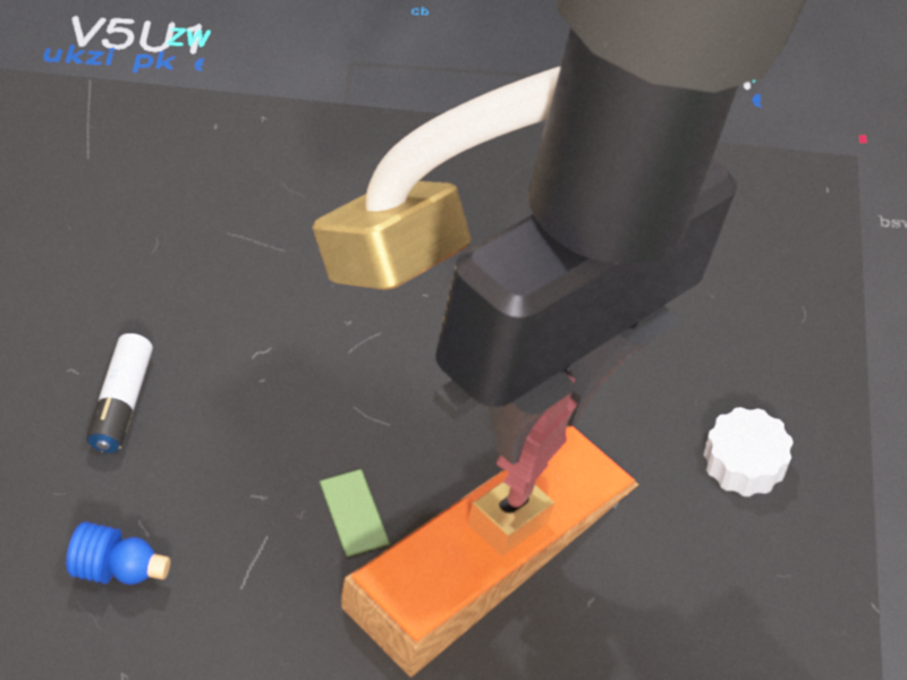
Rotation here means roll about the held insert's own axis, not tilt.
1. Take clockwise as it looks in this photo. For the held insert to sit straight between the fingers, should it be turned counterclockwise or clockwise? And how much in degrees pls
clockwise, 12°

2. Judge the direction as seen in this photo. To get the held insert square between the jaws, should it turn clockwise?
yes

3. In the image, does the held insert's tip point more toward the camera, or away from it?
away

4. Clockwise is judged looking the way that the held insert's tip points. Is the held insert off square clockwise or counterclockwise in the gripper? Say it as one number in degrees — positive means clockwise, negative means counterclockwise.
-12

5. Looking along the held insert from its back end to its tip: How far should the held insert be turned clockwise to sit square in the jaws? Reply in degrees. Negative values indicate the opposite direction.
+12
